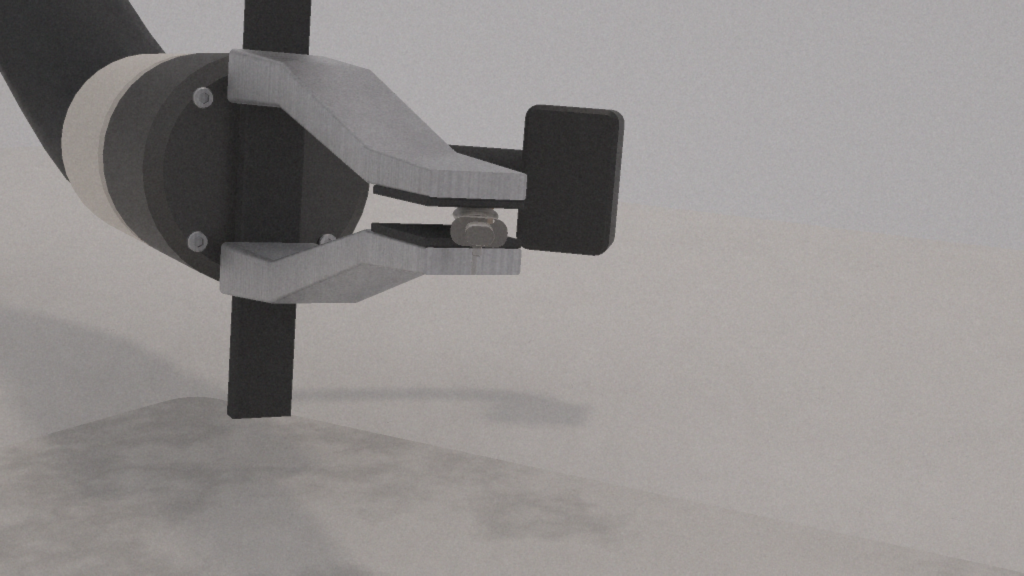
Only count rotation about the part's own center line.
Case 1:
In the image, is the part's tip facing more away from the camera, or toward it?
Toward
